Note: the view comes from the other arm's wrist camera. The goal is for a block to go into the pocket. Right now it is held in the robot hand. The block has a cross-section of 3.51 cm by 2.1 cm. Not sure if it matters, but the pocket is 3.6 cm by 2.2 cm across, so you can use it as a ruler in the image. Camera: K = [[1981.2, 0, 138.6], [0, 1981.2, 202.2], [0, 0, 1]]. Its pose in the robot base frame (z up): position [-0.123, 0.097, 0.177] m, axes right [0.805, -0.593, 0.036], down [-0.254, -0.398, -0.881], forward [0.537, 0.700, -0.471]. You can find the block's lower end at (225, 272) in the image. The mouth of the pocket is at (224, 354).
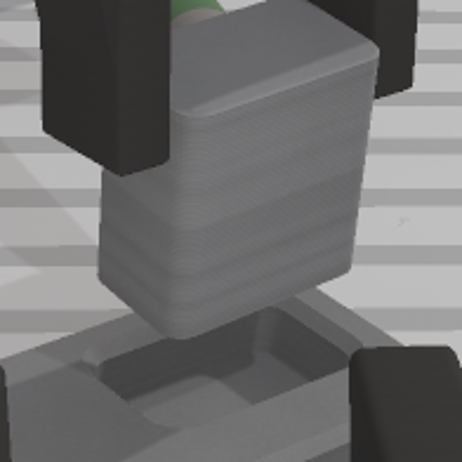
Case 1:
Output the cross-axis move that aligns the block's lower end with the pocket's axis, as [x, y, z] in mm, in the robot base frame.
[-0.1, -1.2, 0.0]
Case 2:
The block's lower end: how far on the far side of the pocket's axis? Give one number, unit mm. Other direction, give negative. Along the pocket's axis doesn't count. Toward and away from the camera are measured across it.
1
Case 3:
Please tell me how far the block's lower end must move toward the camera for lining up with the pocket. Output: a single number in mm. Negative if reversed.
1
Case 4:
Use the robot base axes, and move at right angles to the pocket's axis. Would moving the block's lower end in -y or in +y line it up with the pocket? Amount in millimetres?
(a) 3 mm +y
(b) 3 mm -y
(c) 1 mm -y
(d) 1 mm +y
c
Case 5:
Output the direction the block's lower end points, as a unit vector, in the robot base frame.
[0.05, 0.08, -1.00]
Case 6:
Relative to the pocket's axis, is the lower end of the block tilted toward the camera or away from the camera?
Away
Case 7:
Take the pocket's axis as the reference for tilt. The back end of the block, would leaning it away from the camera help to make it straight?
Yes
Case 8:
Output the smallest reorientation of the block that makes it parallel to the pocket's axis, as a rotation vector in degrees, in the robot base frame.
[-5, 3, 0]
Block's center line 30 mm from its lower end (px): (240, 97)
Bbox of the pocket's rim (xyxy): [84, 289, 362, 426]
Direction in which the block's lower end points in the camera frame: [-0.05, 0.83, 0.55]
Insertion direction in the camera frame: [-0.04, 0.88, 0.47]
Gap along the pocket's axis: 14 mm
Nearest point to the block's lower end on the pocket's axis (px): (229, 275)
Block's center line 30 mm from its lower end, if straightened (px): (237, 87)
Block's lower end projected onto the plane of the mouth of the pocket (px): (220, 350)
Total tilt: 5°
